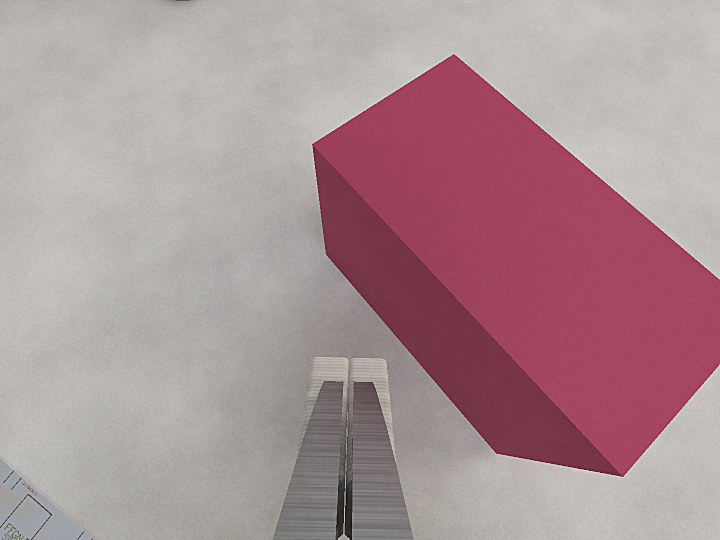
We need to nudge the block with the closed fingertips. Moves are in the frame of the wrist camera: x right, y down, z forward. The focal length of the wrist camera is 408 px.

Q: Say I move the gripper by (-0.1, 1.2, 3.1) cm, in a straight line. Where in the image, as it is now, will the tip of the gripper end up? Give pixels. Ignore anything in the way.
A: (348, 394)

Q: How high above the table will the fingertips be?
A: 3.5 cm

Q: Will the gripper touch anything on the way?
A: No.
